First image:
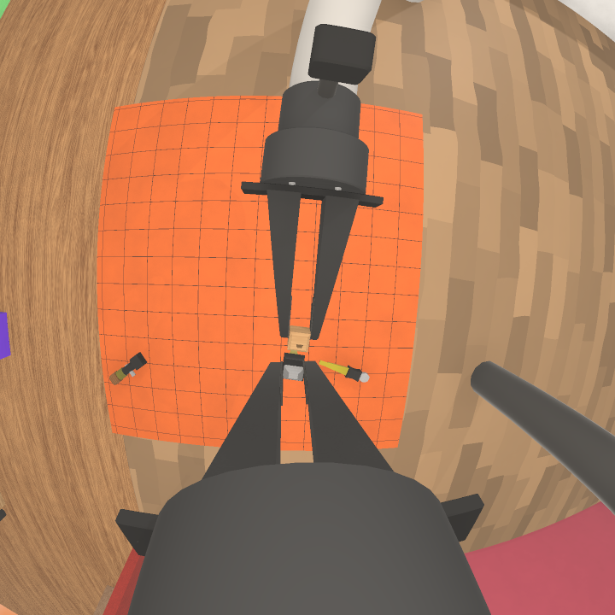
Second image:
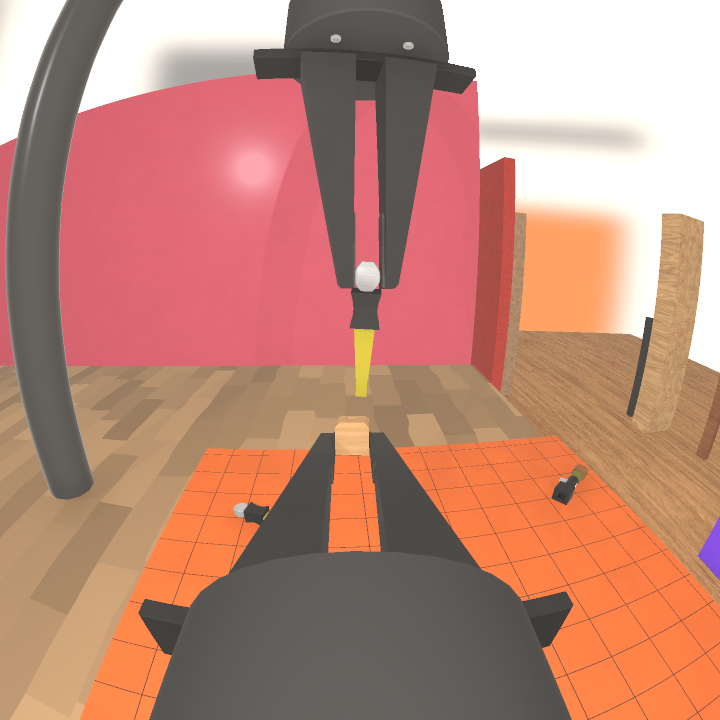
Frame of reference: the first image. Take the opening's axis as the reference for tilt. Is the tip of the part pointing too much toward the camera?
No

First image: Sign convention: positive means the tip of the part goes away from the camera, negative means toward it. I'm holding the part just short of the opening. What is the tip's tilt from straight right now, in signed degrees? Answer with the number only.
14

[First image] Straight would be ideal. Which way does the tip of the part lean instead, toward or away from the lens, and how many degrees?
Away from the lens, 14°

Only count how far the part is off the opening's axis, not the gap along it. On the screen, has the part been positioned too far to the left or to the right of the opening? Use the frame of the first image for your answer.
It has been positioned too far to the left.
